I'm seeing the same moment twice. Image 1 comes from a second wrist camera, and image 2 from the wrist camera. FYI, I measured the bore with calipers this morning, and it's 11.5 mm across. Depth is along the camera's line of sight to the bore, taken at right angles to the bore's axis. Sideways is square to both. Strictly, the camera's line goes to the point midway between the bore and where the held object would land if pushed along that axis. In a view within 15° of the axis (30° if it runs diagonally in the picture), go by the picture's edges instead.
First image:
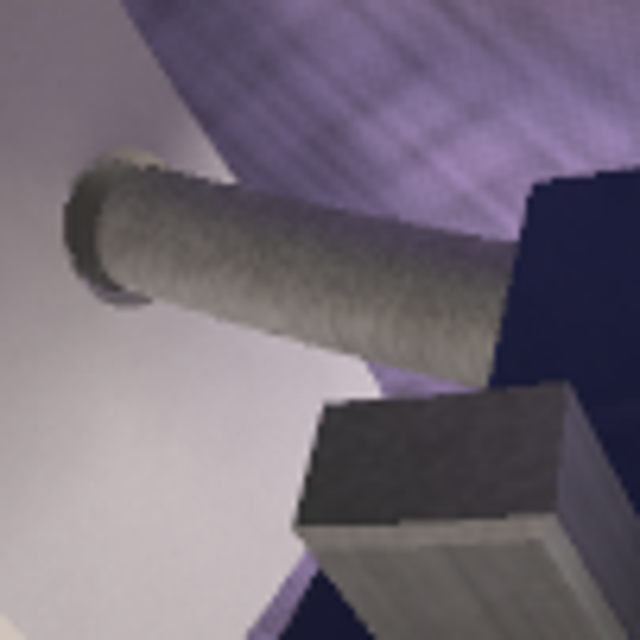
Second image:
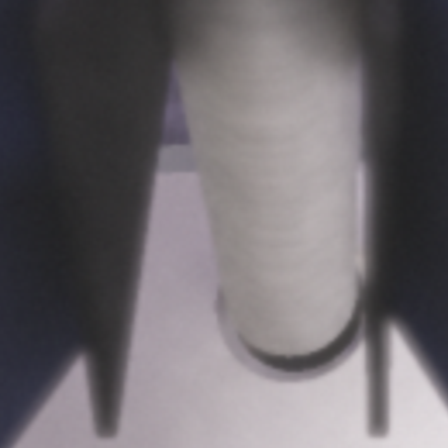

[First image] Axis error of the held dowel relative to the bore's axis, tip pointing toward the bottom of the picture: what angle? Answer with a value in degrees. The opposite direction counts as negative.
-7
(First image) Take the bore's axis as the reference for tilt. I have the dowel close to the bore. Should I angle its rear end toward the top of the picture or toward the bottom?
Top
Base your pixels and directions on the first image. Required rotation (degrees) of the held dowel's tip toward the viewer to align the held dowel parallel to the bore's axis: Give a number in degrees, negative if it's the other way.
-6
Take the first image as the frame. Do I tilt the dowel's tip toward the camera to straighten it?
No.
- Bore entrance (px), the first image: (128, 227)
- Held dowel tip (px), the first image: (146, 229)
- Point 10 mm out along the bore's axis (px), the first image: (204, 235)
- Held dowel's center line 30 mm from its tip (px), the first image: (436, 302)
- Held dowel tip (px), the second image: (290, 288)
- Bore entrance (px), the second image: (296, 298)
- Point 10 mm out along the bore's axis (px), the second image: (271, 255)
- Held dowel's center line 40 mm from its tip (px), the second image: (270, 67)
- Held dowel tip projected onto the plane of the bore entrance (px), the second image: (296, 298)
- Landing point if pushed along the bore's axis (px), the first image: (128, 227)
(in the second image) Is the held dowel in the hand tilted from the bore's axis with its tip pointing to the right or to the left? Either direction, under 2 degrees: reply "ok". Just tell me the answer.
Left
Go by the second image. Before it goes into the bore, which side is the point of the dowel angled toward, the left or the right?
It's angled toward the left.
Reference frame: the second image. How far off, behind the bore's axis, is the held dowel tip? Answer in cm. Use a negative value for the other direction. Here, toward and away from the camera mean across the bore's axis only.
0.00
